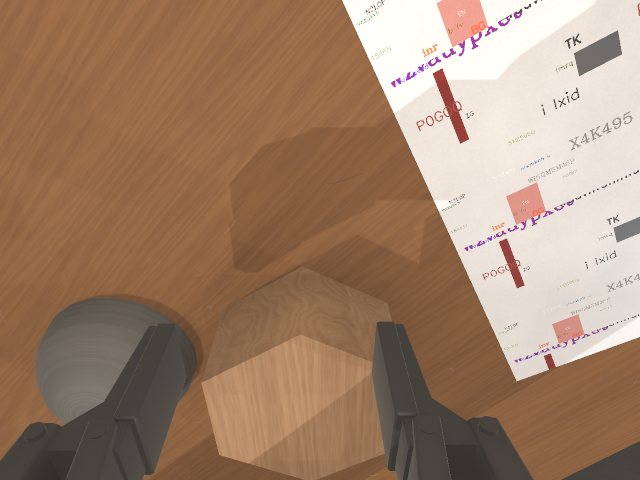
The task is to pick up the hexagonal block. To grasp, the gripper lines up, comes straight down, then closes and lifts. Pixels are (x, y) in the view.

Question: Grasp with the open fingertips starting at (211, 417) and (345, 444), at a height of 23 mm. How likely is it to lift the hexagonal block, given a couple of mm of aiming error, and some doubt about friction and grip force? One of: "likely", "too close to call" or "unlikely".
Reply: too close to call
